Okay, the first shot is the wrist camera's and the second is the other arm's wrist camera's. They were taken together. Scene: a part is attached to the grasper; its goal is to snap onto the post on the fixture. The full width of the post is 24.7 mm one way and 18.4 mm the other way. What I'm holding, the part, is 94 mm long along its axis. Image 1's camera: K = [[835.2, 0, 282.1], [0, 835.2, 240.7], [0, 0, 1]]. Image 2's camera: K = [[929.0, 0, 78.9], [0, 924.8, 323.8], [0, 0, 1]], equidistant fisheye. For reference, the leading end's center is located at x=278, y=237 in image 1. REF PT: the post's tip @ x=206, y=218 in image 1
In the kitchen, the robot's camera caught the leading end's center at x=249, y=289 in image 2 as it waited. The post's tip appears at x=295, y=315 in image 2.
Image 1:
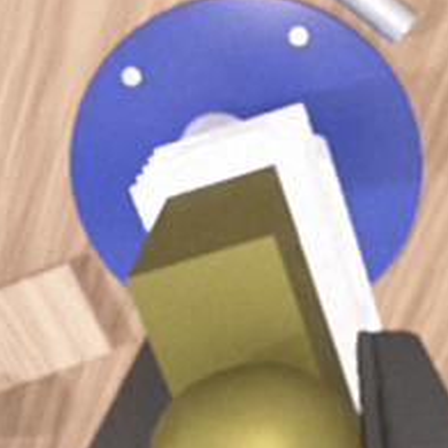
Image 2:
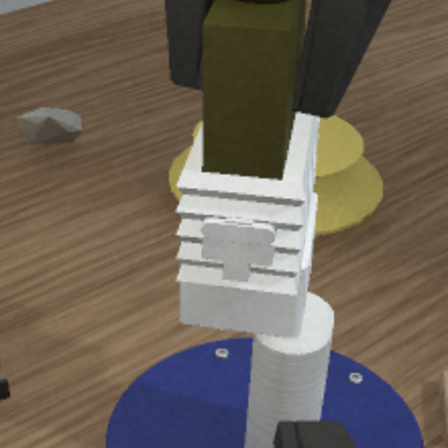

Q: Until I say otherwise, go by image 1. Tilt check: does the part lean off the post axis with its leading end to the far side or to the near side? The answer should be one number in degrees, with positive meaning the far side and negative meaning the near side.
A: 0
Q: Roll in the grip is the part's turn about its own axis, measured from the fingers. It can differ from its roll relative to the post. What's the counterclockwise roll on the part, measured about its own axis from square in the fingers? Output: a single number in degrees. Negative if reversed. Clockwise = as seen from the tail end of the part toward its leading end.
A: 18
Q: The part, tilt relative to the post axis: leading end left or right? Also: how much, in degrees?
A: 0°
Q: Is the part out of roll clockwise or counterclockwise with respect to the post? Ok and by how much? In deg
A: 4° counterclockwise
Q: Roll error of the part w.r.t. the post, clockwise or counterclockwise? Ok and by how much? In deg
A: 4° counterclockwise
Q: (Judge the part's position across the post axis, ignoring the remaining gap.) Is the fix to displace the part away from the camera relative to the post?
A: No
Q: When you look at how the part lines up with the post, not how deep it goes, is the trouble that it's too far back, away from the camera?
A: Yes
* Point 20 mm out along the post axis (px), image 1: x=195, y=253
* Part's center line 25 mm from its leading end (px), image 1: x=277, y=285
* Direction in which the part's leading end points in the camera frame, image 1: [0.00, -0.33, 0.94]
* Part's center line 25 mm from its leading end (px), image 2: x=253, y=201
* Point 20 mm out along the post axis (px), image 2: x=302, y=244
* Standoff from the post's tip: 0 mm
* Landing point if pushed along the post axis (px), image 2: x=248, y=289
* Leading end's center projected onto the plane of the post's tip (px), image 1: x=278, y=237
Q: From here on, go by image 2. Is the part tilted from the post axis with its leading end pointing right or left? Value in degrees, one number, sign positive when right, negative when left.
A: 0
